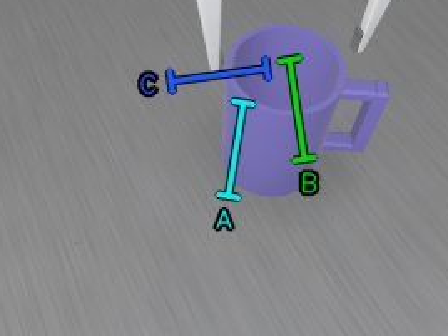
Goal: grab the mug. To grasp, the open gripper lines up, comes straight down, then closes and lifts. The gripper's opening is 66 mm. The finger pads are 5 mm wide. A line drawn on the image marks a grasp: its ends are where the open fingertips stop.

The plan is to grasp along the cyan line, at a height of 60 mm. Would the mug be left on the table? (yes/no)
no
